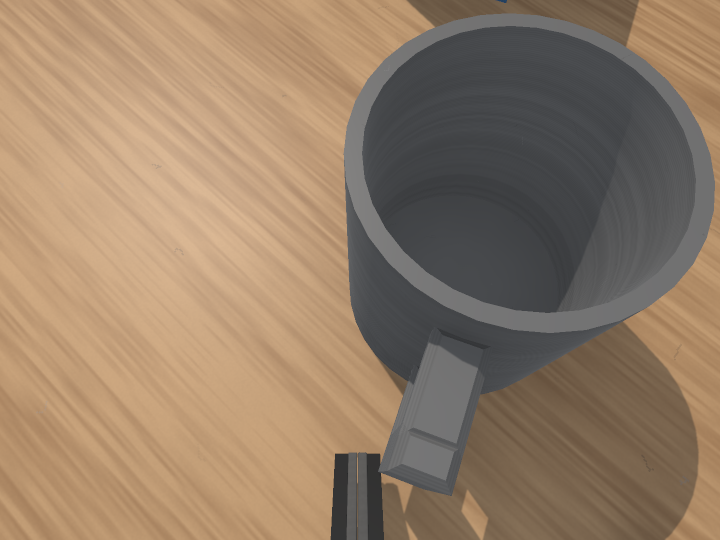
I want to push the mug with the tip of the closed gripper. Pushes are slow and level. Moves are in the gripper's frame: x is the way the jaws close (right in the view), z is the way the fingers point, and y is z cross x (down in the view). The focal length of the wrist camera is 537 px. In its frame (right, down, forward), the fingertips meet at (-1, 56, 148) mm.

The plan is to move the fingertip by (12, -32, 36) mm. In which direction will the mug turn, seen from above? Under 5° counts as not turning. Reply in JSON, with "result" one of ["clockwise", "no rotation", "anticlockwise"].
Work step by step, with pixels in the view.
The push goes from (357, 473) to (396, 305).
In the view, it goes mostly up.
The center of mass is at (471, 266). Projected to the push's height, it's at (455, 296).
The push's line passes left of the center of mass.
Pushing up, left of the center of mass, turns it clockwise.
Answer: {"result": "clockwise"}
